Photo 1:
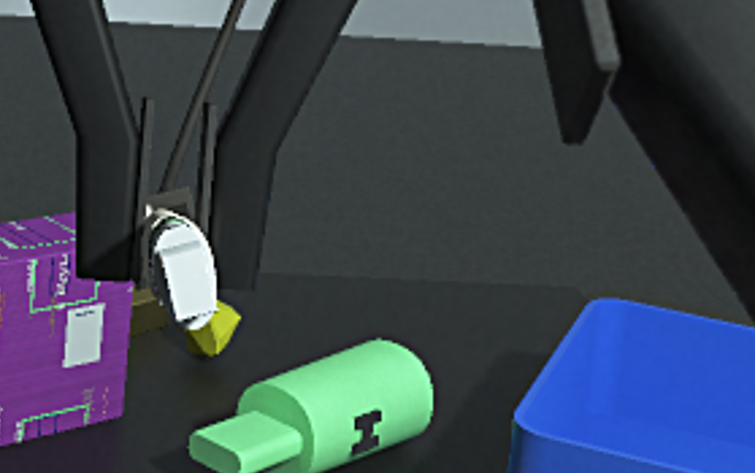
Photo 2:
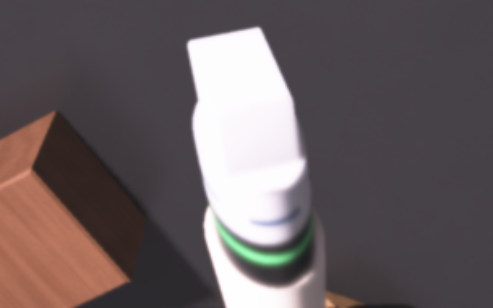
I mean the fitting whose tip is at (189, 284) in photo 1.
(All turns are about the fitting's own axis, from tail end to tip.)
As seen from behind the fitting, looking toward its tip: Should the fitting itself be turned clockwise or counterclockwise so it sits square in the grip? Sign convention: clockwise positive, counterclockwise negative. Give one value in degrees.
-18
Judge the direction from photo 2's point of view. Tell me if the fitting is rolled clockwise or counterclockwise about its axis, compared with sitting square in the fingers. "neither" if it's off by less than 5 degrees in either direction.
Counterclockwise
